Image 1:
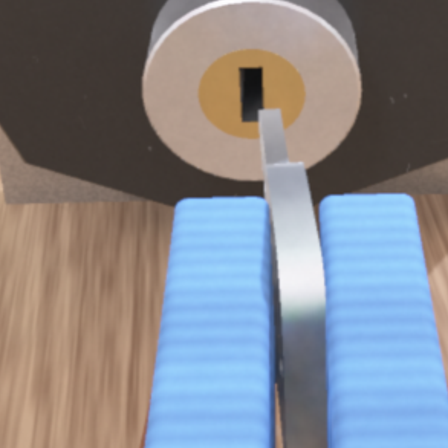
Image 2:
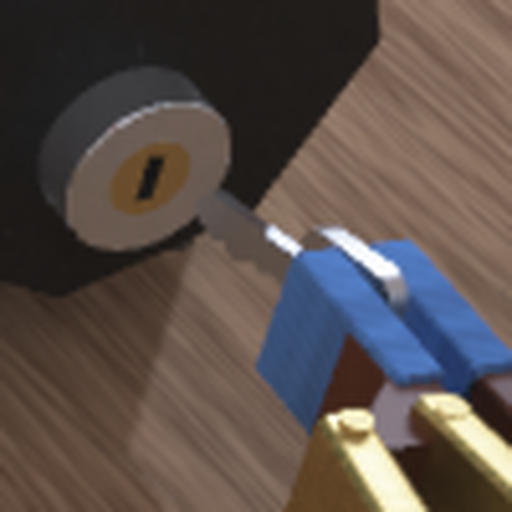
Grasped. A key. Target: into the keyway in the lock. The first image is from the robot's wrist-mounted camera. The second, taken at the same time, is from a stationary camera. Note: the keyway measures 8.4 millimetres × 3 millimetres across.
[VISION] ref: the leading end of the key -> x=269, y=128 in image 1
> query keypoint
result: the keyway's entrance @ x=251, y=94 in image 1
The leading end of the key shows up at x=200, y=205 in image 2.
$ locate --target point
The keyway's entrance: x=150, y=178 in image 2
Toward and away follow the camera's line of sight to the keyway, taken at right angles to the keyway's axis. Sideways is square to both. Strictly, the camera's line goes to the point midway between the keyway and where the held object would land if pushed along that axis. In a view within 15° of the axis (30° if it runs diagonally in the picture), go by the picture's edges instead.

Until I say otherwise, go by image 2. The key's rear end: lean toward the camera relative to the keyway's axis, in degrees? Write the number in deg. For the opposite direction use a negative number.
3.7
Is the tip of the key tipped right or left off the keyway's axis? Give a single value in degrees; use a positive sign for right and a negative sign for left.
-9.4
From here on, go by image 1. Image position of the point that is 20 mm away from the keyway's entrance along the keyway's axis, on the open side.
x=248, y=195
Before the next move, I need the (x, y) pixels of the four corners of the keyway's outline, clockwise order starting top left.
x=238, y=67, x=262, y=66, x=264, y=121, x=241, y=122
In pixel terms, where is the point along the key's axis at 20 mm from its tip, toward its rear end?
x=281, y=217
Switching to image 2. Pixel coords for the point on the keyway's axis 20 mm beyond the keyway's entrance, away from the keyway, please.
x=214, y=256
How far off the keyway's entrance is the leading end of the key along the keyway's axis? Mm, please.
11 mm
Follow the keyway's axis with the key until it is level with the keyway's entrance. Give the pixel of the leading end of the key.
x=167, y=165
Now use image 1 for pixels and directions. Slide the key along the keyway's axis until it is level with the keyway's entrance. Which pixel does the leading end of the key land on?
x=269, y=79
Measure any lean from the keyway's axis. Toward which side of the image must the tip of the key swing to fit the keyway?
Right
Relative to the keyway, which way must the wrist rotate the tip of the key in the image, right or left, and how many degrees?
Right, 3.7 degrees
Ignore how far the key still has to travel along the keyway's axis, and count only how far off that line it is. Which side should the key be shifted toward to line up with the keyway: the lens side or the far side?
the far side
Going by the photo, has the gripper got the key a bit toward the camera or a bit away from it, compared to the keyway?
A bit toward the camera, 2 mm.
